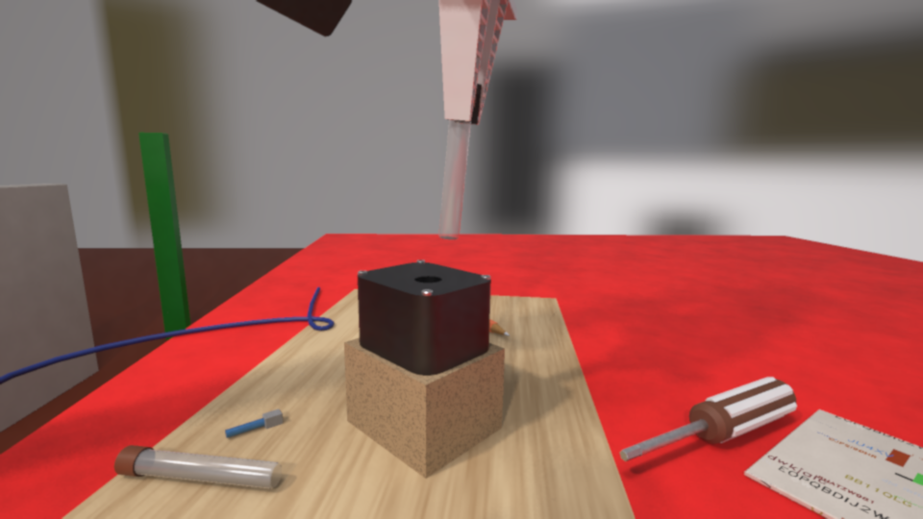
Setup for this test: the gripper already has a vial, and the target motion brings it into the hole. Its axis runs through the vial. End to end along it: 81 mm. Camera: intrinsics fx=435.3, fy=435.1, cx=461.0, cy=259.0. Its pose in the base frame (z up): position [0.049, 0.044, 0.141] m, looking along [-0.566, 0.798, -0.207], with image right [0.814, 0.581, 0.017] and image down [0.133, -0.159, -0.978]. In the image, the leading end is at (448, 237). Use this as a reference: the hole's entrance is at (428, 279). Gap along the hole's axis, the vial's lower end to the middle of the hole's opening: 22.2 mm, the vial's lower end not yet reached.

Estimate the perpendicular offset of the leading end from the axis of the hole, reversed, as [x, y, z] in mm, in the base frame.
[-4.3, -12.7, 0.0]

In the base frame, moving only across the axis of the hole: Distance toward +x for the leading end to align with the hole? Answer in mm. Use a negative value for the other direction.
-4.3

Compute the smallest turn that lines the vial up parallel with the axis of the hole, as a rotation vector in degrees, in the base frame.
[2, -5, 0]

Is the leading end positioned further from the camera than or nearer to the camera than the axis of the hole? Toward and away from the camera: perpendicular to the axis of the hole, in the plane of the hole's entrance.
further

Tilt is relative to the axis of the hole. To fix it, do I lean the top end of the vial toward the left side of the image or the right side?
Left side

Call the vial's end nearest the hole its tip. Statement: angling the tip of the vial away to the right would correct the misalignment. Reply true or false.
true

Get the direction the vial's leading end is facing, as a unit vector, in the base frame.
[-0.09, -0.03, -1.00]

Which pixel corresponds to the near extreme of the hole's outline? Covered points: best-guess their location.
(427, 283)

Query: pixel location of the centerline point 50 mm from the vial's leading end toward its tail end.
(457, 146)

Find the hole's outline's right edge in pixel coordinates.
(442, 279)

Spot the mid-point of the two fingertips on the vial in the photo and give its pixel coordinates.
(462, 121)

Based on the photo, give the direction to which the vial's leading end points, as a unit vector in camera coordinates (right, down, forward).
[-0.10, 0.97, 0.23]

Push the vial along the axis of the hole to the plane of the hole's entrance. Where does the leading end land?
(448, 276)
